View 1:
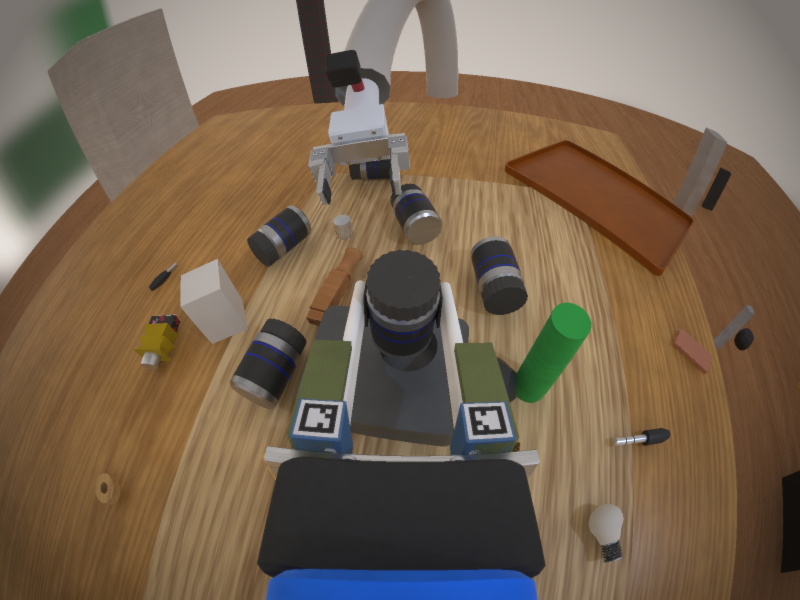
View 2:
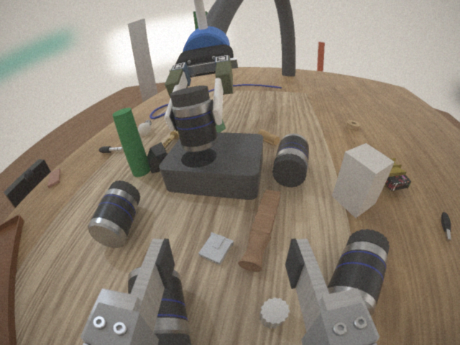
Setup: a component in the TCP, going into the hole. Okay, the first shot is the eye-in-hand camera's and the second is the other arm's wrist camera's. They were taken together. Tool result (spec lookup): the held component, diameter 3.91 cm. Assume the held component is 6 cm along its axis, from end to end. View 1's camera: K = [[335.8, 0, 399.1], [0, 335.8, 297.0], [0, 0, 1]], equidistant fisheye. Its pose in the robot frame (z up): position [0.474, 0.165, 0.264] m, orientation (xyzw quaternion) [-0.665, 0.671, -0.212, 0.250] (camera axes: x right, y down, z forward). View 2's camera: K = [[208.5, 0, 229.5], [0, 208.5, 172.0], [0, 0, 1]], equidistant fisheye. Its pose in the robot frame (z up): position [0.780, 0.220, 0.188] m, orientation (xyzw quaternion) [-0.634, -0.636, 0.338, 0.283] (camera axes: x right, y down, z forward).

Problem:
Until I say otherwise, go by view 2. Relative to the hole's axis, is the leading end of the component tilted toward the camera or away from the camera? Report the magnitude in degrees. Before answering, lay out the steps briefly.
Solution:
If it were straight, the component would be seen about 61° from end-on
It's seen about 66° from end-on
Its top leans 66 - 61 = 5° away from the camera, so its leading end points toward the camera
Final answer: 5° toward
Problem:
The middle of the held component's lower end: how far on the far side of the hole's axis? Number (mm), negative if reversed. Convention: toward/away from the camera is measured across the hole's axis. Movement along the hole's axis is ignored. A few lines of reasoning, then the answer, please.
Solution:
View 2: leading end at (200, 144), hole at (198, 156)
View 1: leading end at (401, 332), hole at (408, 345)
Let g be the gap along the axis, d the offset away from view 2's camera, and s the offset to the right in view 2
s ≈ 3.8 mm
In view 2 it looks 12.8 mm out along the axis: 0.84 g + 0.53 d - 0.01 s = 12.8
In view 1 it looks 8.2 mm out along the axis: 0.5 g - 0.85 d - 0.17 s = 8.2
Solving: g = 15.9 mm, d = -1.0 mm
Final answer: -1.0
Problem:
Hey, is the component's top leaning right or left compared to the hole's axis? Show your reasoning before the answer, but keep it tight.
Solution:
Leading end at (200, 144)
50 mm back along its center line: (190, 99)
If it were straight, that would be at (193, 99)
The difference has a component of 2.4 px left
At about 1.04 px/mm, that's 2.4 / 1.04 = 2.3 mm
Its top leans asin(2.3 / 50) = 3° that way, so its leading end points right
Final answer: left
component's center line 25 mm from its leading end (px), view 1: (402, 313)
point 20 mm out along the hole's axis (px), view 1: (407, 329)
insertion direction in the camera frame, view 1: [0.05, 0.62, 0.78]
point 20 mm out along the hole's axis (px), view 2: (196, 141)
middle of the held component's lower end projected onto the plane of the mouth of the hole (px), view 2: (202, 156)
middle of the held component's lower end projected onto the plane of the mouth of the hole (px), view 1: (402, 345)
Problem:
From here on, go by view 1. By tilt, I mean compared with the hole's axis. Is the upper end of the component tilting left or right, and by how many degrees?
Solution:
Right, 4 degrees
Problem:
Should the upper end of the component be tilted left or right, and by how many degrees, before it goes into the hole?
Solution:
Left, 4 degrees
